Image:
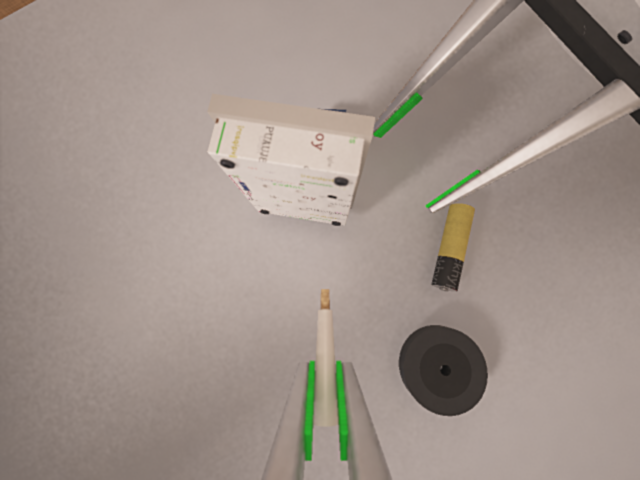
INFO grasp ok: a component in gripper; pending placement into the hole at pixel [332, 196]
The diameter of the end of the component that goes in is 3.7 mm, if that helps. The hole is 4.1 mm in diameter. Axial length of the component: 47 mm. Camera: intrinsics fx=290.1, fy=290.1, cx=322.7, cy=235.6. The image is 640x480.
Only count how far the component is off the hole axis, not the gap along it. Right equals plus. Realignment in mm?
-3.6 mm

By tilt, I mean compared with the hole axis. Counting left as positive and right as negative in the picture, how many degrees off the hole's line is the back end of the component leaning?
-9°

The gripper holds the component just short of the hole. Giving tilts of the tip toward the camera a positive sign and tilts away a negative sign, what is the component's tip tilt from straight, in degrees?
-12°

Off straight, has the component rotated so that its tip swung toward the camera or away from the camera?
Away from the camera

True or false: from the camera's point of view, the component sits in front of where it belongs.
False

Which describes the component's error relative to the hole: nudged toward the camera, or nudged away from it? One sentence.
It's nudged away from the camera.

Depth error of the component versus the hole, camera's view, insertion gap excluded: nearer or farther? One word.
farther
